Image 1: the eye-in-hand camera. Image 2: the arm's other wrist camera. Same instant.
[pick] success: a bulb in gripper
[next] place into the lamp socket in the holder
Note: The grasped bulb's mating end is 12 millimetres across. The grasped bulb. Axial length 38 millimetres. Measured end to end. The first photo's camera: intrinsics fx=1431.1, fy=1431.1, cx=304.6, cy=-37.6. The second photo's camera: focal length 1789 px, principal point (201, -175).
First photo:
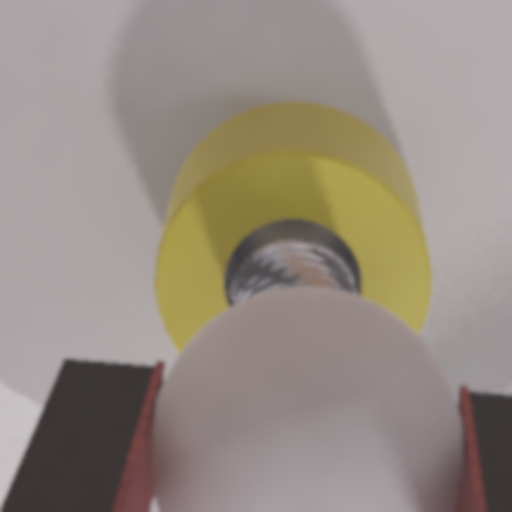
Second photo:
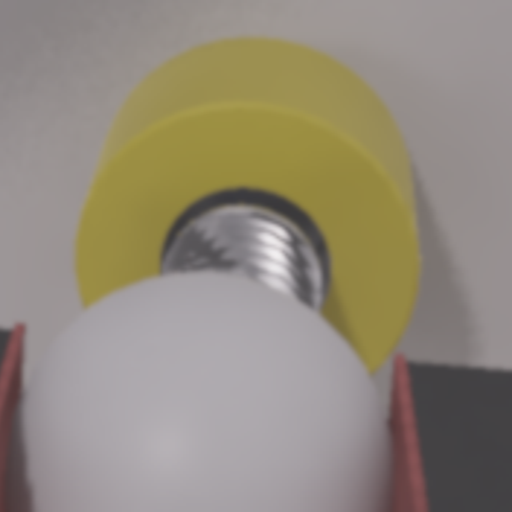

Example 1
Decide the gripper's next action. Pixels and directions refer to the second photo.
Tilt the bulb's tail end 3 deg to the right, pivoting on its leading end. Then slide it straight in.
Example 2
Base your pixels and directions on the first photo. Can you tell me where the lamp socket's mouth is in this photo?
(292, 284)
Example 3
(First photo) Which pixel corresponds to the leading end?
(292, 296)
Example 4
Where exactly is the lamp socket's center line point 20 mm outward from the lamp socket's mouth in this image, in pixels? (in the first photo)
(290, 389)
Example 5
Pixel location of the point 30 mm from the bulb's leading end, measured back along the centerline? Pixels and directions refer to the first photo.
(309, 475)
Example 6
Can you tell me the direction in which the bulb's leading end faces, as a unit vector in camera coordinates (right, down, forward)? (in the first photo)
[-0.05, -0.20, 0.98]
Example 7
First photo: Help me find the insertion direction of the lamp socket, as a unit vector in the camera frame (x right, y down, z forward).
[0.00, -0.20, 0.98]
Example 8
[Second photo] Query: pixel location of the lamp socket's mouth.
(245, 267)
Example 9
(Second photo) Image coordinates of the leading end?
(243, 276)
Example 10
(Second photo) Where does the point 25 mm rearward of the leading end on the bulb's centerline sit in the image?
(202, 462)
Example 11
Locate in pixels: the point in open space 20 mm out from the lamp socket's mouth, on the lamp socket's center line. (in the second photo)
(229, 406)
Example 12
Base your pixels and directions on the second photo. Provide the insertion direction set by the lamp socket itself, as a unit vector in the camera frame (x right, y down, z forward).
[0.08, -0.21, 0.98]
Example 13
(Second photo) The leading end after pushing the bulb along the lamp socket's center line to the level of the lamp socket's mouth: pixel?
(245, 264)
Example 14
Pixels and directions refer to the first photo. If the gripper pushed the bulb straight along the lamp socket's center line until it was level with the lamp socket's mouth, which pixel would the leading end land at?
(293, 286)
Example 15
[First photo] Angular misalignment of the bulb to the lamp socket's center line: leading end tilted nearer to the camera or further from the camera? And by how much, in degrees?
0 deg
